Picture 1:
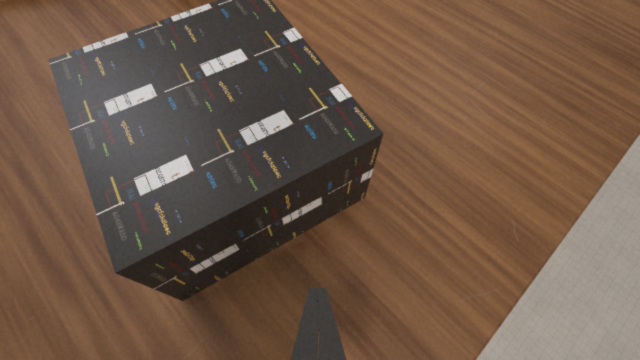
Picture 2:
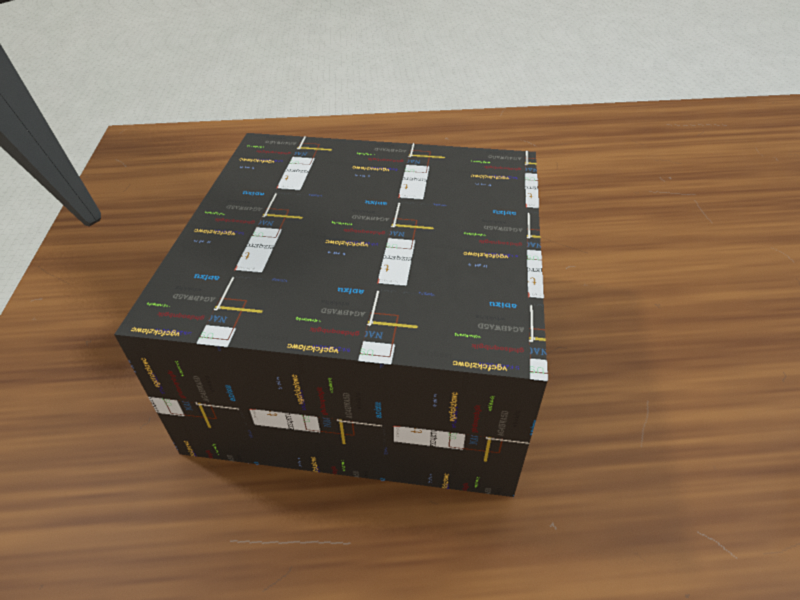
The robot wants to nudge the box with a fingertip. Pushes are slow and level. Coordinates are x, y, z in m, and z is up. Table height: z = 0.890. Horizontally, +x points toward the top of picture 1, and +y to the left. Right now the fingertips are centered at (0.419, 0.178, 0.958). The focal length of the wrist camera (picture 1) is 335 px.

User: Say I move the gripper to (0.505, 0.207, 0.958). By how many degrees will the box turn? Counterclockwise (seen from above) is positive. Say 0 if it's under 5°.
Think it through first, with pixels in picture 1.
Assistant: The push goes from (317, 291) to (263, 127).
In picture 1, it goes mostly up.
The center of mass is at (222, 135). Projected to the push's height, it's at (209, 105).
The push's line passes right of the center of mass.
Pushing up, right of the center of mass, turns it counterclockwise.
Answer: 11
